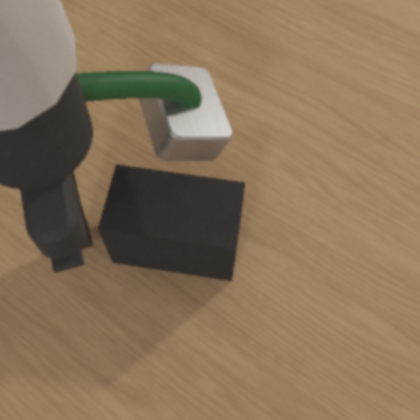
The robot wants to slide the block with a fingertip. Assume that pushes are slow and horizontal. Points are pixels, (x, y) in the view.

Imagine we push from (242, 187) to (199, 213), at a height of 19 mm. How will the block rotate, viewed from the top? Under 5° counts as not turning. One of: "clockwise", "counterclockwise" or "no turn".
clockwise
